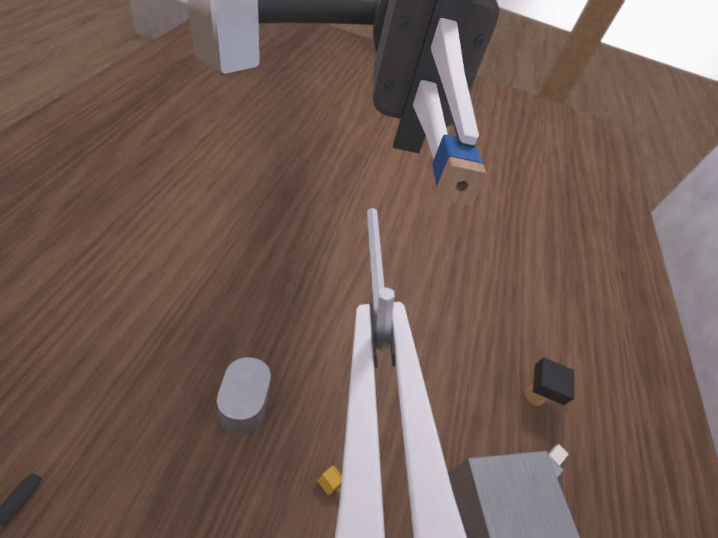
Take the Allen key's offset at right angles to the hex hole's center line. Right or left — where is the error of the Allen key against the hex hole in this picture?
Left
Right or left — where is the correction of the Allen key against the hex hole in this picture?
Right
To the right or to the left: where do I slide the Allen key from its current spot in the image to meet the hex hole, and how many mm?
To the right, 33.2 mm
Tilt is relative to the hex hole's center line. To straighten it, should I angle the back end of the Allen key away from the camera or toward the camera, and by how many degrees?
Toward the camera, 2 degrees
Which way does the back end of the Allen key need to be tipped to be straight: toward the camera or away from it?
The back end needs to be tipped toward the camera.
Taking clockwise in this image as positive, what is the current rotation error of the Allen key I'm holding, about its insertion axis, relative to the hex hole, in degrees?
-12°
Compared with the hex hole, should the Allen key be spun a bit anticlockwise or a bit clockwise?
clockwise
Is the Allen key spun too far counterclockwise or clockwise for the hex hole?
Counterclockwise
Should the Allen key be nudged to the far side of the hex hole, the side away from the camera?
No
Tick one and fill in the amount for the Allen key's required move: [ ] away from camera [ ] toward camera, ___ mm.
Toward camera, 5.6 mm
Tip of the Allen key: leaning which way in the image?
Left
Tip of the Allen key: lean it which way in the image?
Right
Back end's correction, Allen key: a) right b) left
b
